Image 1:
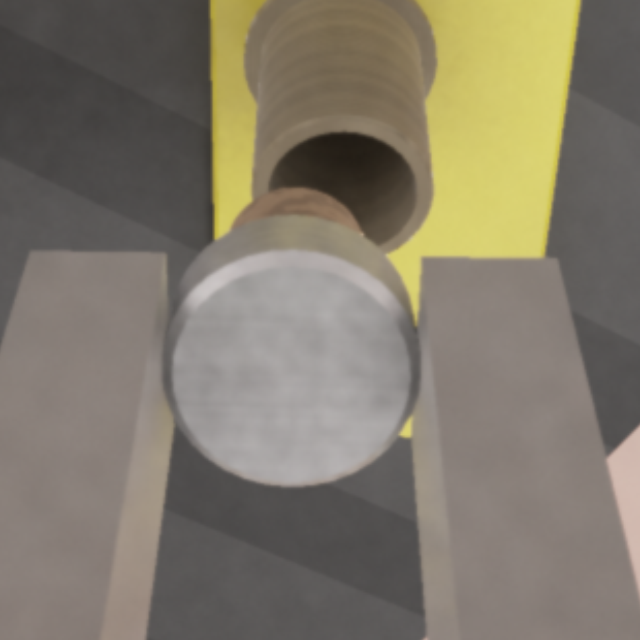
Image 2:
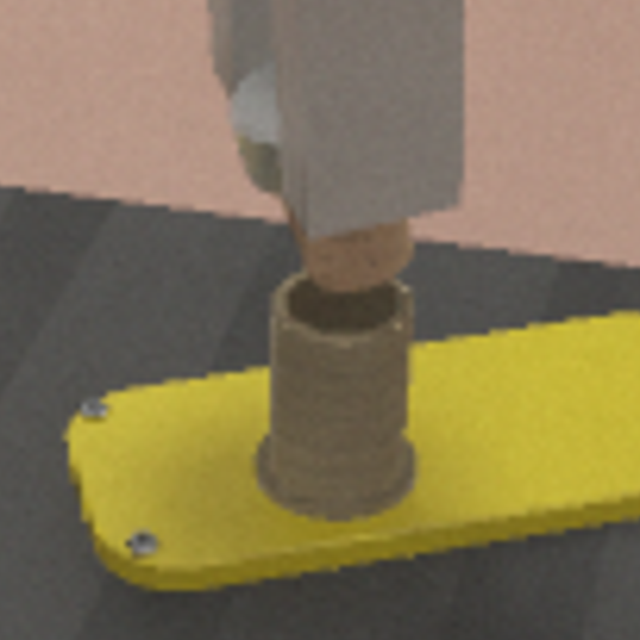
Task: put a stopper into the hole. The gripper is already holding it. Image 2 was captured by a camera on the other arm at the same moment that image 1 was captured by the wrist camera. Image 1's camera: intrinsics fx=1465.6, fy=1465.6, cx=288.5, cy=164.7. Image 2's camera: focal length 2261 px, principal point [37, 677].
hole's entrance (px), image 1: [342, 194]
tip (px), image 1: [294, 254]
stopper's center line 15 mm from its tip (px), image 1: [292, 316]
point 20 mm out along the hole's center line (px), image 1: [344, 317]
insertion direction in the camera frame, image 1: [0.02, -0.56, 0.83]
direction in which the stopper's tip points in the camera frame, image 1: [0.01, -0.31, 0.95]
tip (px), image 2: [360, 257]
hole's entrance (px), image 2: [343, 300]
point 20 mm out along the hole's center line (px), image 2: [348, 171]
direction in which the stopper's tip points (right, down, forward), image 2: [0.32, 0.66, 0.68]
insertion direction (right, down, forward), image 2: [0.05, 0.73, 0.68]
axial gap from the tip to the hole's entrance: 10 mm
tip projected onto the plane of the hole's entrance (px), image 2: [357, 319]
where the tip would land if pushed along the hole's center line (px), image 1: [296, 197]

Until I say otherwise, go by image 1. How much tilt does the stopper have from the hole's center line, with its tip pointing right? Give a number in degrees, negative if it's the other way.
0

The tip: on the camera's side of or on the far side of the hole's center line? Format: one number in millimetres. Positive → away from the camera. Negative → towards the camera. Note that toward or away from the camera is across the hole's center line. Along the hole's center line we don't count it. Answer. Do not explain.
0

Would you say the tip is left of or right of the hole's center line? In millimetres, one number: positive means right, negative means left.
-5

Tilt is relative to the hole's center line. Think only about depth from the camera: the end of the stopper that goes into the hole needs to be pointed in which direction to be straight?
Toward the camera

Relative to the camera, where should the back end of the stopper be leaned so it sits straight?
Away from the camera
